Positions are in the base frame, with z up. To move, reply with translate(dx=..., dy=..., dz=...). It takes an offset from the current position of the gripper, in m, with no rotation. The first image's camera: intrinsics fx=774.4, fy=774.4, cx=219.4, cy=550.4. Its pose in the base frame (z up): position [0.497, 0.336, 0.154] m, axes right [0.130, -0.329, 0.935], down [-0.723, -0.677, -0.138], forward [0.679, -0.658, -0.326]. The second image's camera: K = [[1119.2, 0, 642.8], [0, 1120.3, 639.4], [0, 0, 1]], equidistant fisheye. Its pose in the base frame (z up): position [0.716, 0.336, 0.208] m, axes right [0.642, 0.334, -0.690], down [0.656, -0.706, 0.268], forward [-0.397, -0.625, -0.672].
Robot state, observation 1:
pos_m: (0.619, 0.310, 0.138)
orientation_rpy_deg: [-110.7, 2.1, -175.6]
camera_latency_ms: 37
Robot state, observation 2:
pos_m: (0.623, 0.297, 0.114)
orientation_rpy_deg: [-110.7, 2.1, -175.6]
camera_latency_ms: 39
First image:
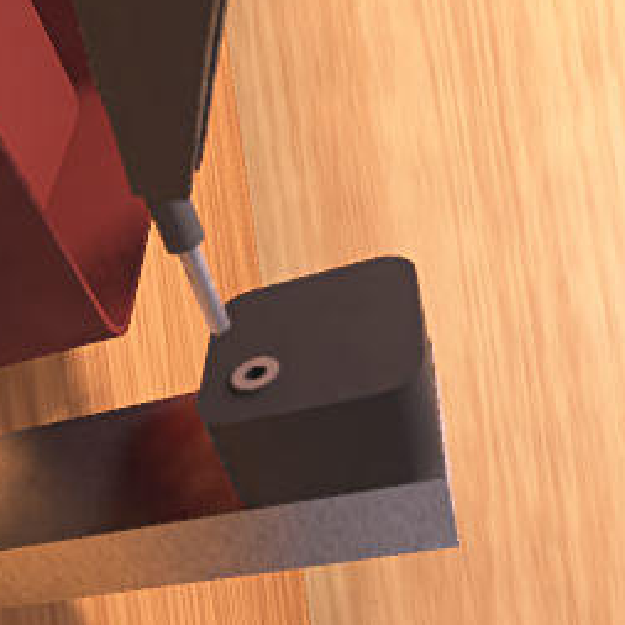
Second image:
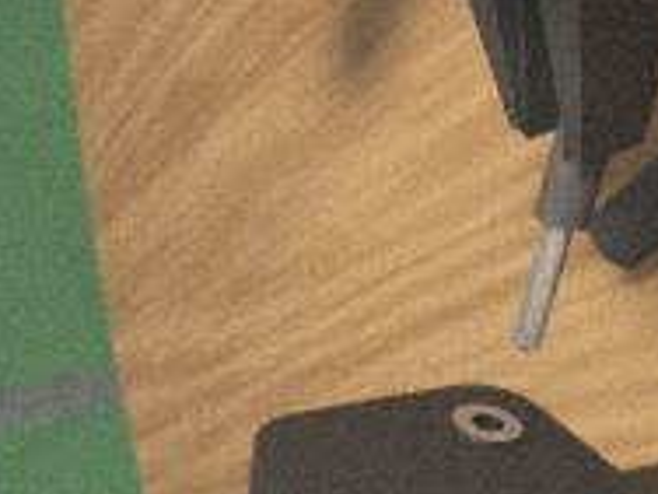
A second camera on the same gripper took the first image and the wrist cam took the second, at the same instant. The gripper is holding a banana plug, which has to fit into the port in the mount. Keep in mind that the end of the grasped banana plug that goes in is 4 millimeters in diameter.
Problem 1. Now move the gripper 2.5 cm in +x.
translate(dx=0.025, dy=0.000, dz=0.000)

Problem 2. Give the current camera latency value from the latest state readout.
39 ms

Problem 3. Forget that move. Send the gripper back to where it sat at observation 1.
translate(dx=-0.004, dy=0.013, dz=0.024)
